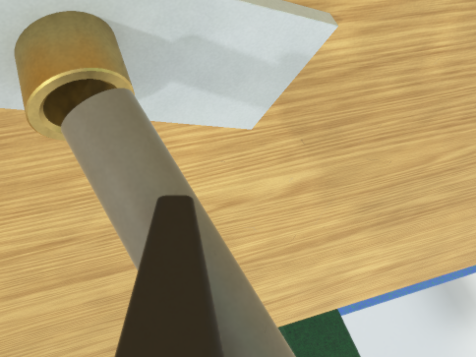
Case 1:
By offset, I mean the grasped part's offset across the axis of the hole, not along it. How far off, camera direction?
7.1 mm too close to the camera.
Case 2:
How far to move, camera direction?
7.1 mm away from the camera.
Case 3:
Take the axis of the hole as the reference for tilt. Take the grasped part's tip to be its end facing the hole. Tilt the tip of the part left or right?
Right
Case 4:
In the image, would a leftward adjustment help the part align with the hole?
Yes
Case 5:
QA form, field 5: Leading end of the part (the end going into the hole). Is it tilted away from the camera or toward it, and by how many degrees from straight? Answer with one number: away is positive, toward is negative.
-13°
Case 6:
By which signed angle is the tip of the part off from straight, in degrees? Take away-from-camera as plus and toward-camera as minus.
-13°
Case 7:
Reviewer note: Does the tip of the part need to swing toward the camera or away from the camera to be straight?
The tip needs to swing 13° away from the camera.
